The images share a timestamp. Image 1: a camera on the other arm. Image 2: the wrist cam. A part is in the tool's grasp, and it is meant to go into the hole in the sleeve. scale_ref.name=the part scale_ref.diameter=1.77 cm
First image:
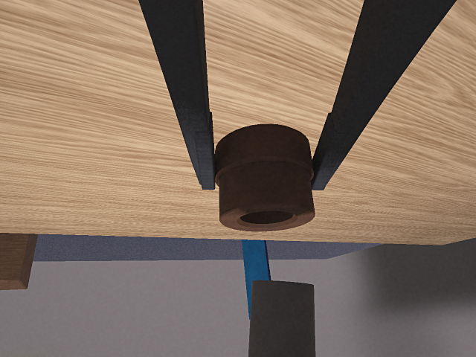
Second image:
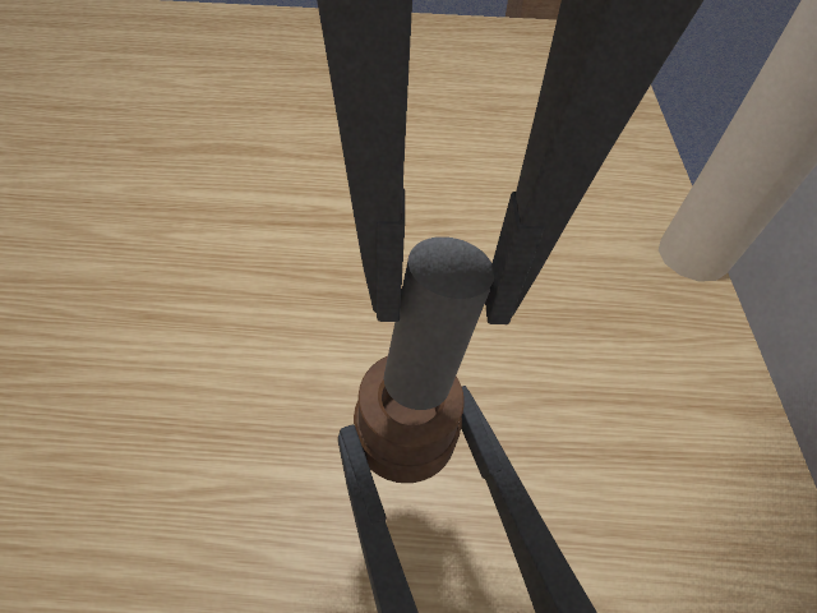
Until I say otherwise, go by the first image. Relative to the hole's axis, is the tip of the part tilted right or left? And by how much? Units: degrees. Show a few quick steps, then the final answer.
Tip at [282, 283]
10 mm back along its center line: [281, 321]
If it were straight, that would be at [285, 321]
The difference has a component of 3.8 px left
At about 3.63 px/mm, that's 3.8 / 3.63 = 1.0 mm
Its rear end leans asin(1.0 / 10) = 6° that way, so its tip points right
Final answer: right, 6°
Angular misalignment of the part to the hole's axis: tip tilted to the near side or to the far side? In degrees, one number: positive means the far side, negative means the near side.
-1
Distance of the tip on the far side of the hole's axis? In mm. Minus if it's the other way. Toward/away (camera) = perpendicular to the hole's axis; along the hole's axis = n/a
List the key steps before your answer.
The first image: tip at [282, 283], hole at [266, 220]
The second image: tip at [417, 380], hole at [411, 395]
Let g be the gap along the axis, d the offset away from the first image's camera, and s the offset to the right in the first image
s ≈ 3.4 mm
In the first image it looks 18.3 mm out along the axis: 0.96 g + 0.27 d = 18.3
In the second image it looks 0.8 mm across the axis (right is positive): -0.65 d - 0.76 s = 0.8
Solving: g = 20.5 mm, d = -5.2 mm
Final answer: -5.2
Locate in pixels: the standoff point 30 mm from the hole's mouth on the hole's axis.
[273, 318]
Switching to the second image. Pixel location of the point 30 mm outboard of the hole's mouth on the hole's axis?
[421, 340]
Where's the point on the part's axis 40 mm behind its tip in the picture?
[450, 271]
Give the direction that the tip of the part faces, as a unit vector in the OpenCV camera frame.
[-0.15, 0.66, 0.74]
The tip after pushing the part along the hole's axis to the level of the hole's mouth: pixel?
[411, 414]
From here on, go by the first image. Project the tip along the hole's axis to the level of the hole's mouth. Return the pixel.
[276, 215]
